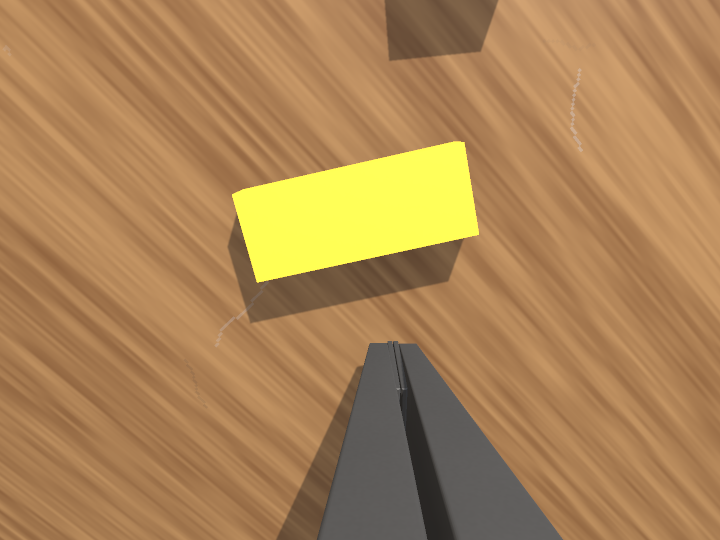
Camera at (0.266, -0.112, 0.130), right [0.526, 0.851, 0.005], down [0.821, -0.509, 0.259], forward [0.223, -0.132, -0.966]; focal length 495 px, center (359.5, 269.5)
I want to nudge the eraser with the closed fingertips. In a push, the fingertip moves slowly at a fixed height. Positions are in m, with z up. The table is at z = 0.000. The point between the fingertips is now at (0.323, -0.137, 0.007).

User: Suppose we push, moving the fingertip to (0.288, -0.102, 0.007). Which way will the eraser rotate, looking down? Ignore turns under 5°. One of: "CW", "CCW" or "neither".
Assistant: CCW

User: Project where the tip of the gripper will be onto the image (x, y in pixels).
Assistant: (440, 190)

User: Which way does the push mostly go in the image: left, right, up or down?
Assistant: up
